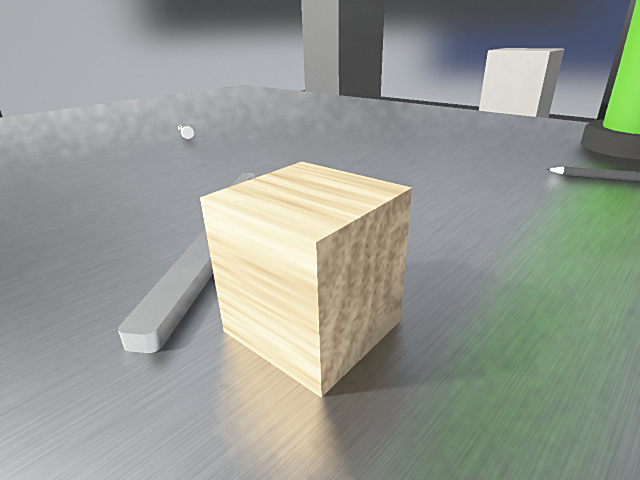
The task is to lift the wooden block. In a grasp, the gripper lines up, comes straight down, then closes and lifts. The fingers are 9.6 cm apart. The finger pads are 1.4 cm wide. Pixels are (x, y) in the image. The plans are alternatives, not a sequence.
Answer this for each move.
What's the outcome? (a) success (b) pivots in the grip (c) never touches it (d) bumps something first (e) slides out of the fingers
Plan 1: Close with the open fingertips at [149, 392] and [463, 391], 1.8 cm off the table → c
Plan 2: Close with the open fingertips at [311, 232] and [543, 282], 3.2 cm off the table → d
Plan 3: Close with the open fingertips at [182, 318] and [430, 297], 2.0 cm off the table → e
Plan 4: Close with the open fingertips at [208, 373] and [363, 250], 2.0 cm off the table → a
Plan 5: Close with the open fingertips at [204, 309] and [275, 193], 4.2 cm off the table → e
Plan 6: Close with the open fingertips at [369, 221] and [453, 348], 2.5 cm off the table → e
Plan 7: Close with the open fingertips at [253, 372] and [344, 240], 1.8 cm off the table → a
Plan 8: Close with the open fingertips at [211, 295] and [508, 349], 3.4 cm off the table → e
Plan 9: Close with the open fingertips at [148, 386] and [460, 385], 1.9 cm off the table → c
